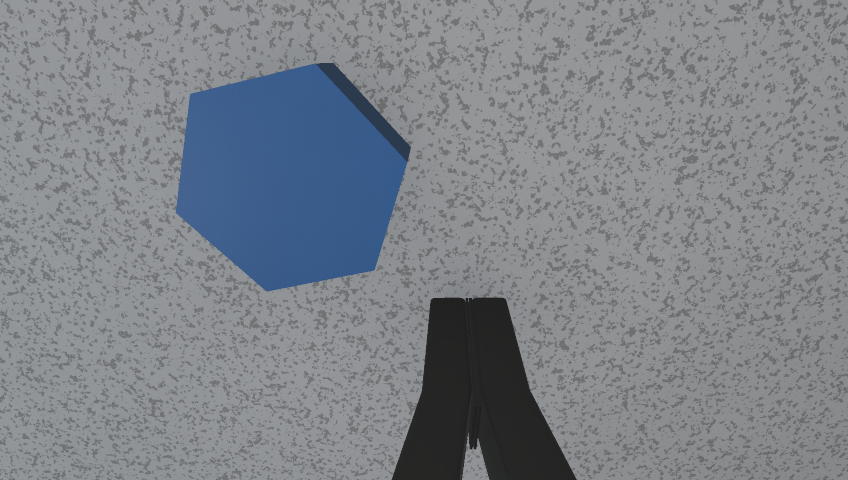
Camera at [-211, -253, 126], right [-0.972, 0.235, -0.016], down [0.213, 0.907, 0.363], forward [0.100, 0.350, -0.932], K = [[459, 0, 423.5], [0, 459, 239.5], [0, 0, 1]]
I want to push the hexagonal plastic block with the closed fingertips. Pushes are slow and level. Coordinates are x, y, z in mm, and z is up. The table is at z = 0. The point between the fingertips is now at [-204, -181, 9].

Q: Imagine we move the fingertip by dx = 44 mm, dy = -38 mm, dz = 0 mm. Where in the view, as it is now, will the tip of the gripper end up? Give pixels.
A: [282, 236]

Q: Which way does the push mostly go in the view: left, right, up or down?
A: left

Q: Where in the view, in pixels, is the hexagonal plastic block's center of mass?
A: [299, 178]

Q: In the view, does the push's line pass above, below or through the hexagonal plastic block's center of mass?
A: Below it

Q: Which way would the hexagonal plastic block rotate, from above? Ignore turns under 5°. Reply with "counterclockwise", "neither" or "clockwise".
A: clockwise
